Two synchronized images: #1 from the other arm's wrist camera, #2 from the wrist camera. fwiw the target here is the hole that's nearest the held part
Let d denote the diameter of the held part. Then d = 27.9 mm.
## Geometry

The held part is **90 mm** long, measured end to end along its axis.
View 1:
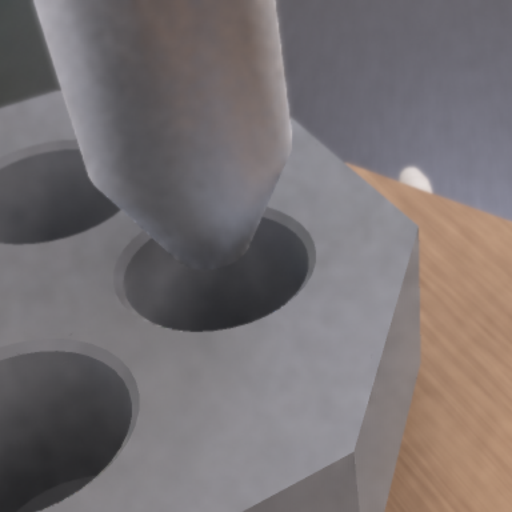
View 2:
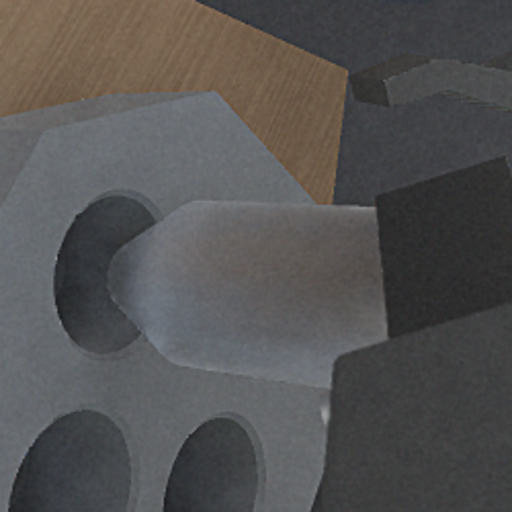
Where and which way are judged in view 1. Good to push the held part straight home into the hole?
Yes. It's lined up and straight, so guide it straight in.
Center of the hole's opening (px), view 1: [215, 262]
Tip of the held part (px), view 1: [211, 245]
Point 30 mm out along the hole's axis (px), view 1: [176, 82]
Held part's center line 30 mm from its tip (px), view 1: [171, 58]
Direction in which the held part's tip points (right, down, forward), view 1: [0.03, 0.73, 0.69]
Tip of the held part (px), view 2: [130, 275]
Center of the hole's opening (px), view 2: [117, 273]
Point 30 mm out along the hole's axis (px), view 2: [242, 285]
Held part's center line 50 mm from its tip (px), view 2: [355, 296]
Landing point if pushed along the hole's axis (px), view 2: [117, 274]
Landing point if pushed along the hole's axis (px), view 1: [215, 262]

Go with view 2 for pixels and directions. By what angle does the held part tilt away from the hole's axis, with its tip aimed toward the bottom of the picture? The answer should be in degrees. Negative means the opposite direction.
0.0
